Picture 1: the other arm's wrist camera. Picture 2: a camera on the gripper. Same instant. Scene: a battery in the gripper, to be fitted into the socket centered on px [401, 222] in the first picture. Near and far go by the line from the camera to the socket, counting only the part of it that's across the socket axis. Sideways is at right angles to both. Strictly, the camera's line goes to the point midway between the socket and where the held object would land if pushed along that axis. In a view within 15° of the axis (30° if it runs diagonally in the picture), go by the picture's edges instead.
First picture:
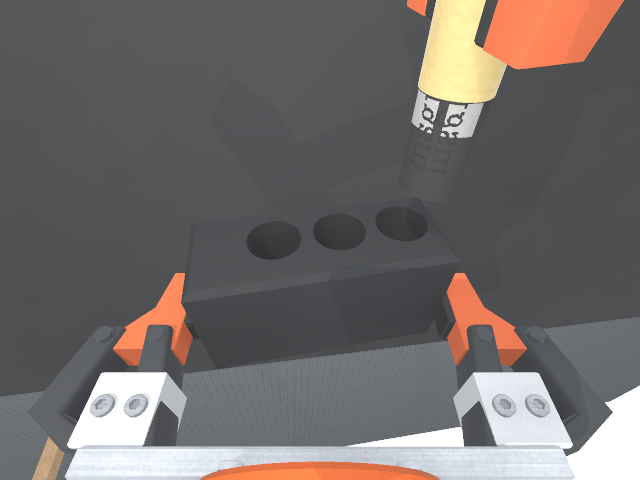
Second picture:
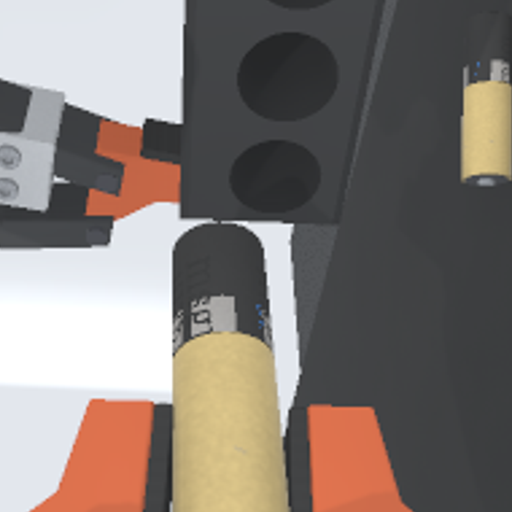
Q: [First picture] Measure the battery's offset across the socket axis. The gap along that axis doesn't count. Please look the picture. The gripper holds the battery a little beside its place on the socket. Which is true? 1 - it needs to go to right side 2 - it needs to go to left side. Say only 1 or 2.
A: 2

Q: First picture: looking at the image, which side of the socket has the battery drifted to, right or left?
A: right

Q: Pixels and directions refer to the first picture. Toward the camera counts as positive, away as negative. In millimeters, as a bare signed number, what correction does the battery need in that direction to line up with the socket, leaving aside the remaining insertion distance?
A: -9

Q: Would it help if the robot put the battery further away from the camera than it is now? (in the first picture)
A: Yes

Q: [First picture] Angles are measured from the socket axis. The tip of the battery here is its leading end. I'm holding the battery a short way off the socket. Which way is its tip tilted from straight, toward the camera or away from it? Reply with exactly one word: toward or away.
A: toward
